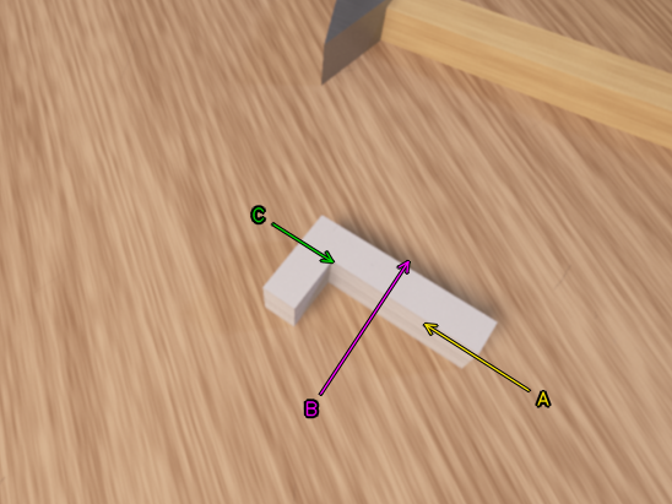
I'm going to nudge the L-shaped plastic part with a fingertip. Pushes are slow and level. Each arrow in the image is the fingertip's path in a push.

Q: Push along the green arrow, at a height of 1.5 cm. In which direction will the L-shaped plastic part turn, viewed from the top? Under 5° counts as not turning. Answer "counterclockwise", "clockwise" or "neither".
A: neither

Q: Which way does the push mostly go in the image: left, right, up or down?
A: right

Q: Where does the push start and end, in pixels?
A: From (273, 224) to (332, 261)
